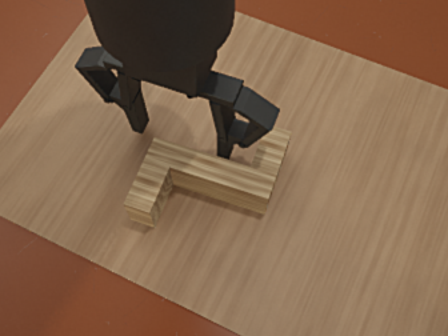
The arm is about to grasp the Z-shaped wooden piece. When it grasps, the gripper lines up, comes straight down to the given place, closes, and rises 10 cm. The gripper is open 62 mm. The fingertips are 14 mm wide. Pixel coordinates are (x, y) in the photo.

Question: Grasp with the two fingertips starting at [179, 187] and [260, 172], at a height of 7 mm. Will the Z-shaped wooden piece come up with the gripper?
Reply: No.
